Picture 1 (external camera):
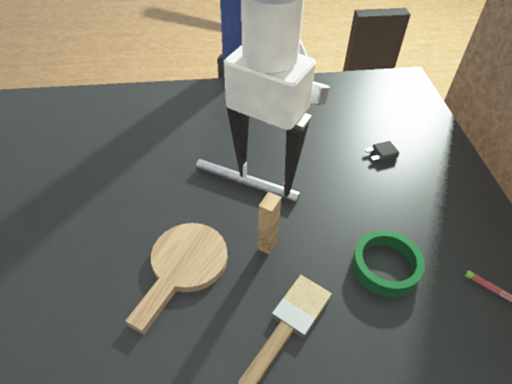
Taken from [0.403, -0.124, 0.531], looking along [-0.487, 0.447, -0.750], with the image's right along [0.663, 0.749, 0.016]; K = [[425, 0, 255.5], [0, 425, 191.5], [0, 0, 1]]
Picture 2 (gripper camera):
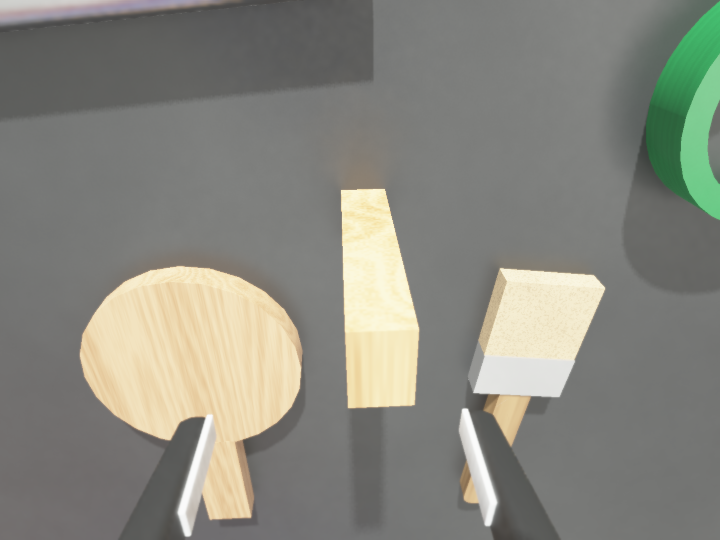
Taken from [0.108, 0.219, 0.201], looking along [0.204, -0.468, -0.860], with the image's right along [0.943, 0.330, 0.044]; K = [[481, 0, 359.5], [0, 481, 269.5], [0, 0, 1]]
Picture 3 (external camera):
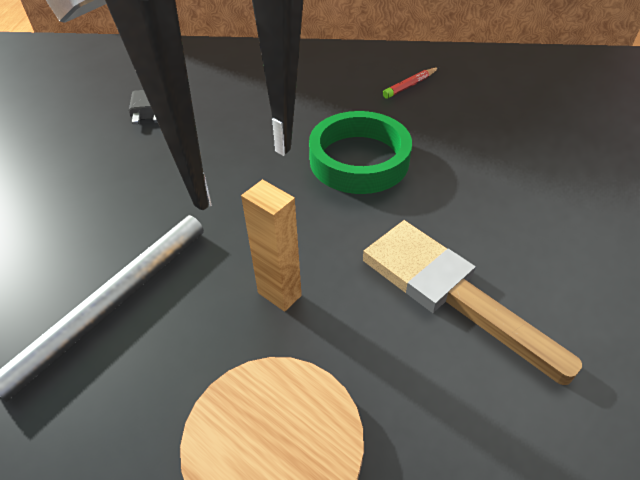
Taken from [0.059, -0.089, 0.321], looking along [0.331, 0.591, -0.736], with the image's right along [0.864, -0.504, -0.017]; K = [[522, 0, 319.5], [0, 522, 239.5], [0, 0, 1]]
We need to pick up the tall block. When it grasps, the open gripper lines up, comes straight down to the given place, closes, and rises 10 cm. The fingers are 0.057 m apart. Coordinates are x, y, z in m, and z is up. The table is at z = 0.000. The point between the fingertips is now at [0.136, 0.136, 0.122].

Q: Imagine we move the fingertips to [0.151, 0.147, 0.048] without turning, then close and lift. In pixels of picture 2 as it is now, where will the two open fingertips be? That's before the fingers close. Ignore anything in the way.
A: [307, 248] and [464, 247]

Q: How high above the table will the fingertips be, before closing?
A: 0.048 m

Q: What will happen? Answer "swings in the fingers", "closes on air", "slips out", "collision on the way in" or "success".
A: success
